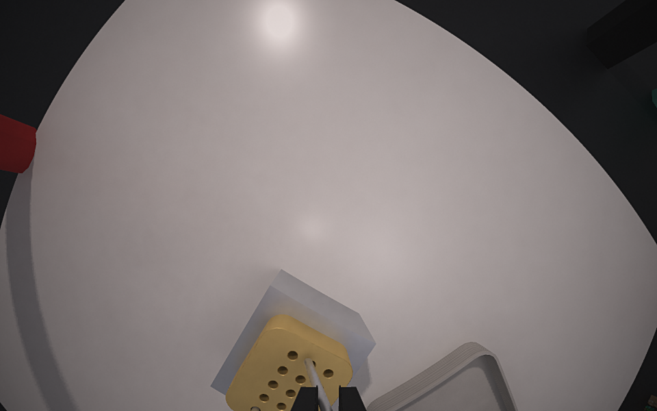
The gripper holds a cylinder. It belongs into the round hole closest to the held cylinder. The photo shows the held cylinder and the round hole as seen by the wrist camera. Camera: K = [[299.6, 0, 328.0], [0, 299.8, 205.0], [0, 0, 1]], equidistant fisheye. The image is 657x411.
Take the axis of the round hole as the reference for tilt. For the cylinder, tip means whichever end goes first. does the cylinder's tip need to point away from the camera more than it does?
yes
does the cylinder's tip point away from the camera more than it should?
no
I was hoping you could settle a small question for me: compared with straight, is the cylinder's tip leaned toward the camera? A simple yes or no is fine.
Yes
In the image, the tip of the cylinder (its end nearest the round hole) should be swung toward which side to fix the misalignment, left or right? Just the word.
right
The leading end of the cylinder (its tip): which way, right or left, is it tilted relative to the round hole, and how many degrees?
Left, 10°
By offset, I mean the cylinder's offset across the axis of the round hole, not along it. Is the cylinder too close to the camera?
Yes.
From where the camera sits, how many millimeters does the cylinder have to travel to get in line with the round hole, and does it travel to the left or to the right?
1.4 mm, to the right
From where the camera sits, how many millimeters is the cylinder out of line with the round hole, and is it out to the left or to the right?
1.4 mm, to the left
